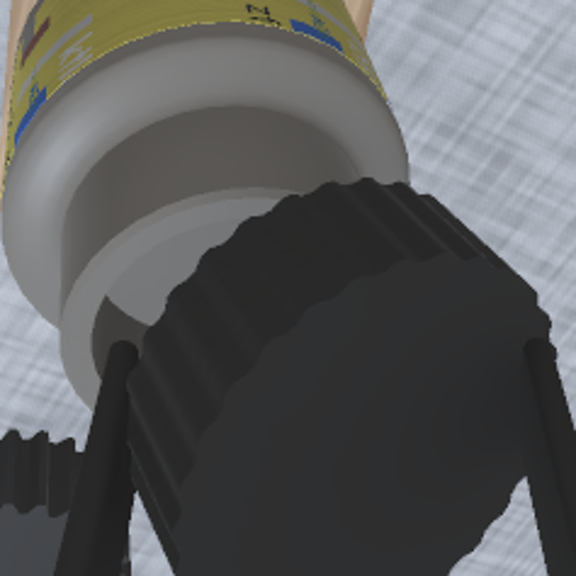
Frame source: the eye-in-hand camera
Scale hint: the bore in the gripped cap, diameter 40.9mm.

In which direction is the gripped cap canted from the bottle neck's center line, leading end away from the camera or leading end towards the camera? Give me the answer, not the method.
Away

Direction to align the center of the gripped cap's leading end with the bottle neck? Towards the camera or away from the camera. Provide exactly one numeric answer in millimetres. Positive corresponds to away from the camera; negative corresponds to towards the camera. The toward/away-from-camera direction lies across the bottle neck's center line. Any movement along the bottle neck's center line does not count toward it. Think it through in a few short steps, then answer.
Leading end at (313, 361), bottle neck at (232, 329)
Gap along the axis ≈ 7.8 mm
Pushed straight on, it lands at (300, 307)
Its miss has a component of 4.3 px towards the camera
Scale that way ≈ 6.34 px/mm
Offset = 4.3 / 6.34 = 0.7 mm
So: 0.7

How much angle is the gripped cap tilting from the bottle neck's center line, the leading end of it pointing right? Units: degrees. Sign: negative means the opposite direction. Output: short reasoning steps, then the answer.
Leading end at (313, 361)
10 mm back along its center line: (359, 424)
If it were straight, that would be at (333, 440)
The difference has a component of 29.3 px right
At about 9.75 px/mm, that's 29.3 / 9.75 = 3.0 mm
Its back end leans asin(3.0 / 10) = 17° that way, so its leading end points left
So: -17

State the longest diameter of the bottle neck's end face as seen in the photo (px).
329 px

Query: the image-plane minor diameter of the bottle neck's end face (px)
240 px

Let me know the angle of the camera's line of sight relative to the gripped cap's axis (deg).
49°

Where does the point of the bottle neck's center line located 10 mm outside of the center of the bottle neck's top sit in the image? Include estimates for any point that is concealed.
(244, 401)
